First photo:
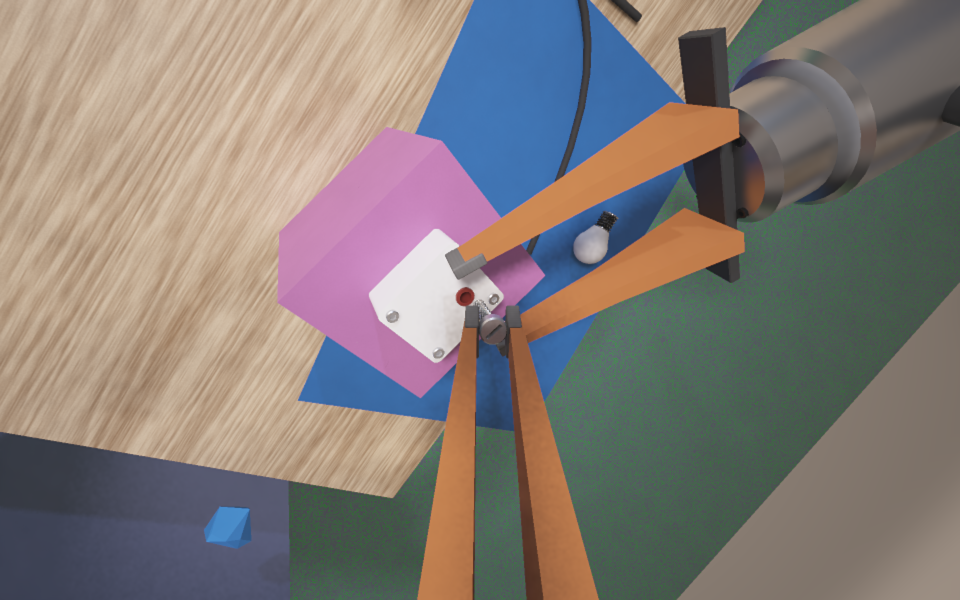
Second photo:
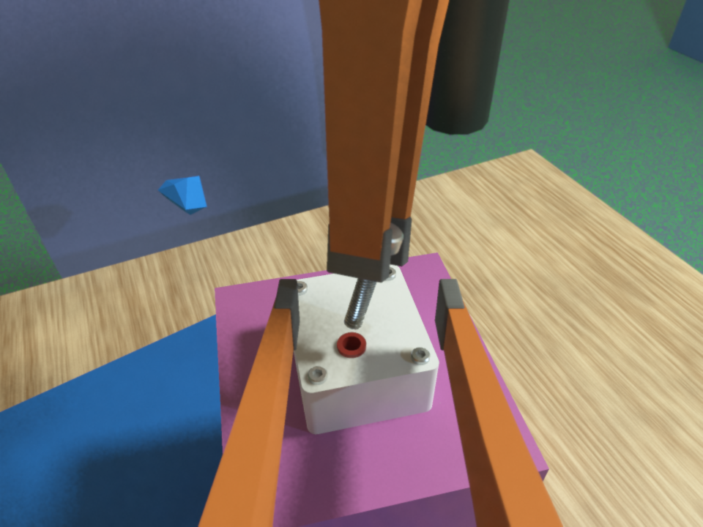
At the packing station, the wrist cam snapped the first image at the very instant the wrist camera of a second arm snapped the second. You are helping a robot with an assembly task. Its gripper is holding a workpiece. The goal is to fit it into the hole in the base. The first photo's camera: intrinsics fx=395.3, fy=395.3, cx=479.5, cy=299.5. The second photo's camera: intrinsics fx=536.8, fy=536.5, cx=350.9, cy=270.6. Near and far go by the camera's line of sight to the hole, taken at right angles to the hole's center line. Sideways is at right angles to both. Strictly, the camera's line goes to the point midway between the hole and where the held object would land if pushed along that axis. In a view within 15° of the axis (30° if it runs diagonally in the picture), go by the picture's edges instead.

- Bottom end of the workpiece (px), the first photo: (479, 304)
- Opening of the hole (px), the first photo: (465, 297)
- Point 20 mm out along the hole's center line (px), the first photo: (482, 315)
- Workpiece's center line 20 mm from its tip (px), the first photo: (486, 318)
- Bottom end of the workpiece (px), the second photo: (352, 323)
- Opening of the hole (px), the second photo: (351, 343)
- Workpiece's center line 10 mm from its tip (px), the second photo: (360, 299)
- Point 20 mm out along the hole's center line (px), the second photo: (350, 302)
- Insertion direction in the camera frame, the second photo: [0.01, 0.73, 0.68]
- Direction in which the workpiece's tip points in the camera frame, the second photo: [-0.25, 0.79, 0.55]
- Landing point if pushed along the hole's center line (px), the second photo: (352, 348)
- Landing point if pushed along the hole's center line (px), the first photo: (469, 294)
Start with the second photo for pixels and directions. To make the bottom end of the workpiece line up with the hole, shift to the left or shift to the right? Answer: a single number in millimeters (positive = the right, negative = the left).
0
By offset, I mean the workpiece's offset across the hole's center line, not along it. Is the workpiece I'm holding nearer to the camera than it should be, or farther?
It's nearer than it should be.
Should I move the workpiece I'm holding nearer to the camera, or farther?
I should move it farther.
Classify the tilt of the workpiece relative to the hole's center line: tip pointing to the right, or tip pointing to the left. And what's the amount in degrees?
Left, 15.3°
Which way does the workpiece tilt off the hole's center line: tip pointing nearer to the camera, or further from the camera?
Nearer
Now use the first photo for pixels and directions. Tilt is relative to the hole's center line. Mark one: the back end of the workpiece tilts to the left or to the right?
left
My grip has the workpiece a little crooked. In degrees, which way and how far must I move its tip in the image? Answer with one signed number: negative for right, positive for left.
5.1°
